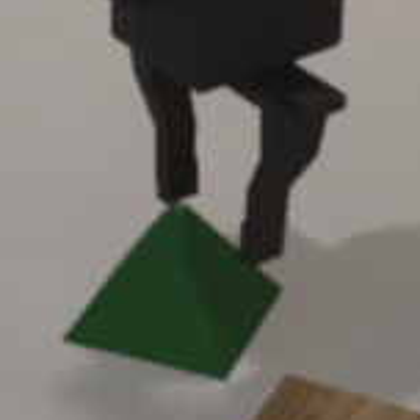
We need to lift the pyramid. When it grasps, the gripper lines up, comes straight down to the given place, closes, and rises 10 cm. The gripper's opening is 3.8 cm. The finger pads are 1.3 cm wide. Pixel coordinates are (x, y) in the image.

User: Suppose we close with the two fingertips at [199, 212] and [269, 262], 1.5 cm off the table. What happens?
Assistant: A finger catches its edge, and pushes it aside.
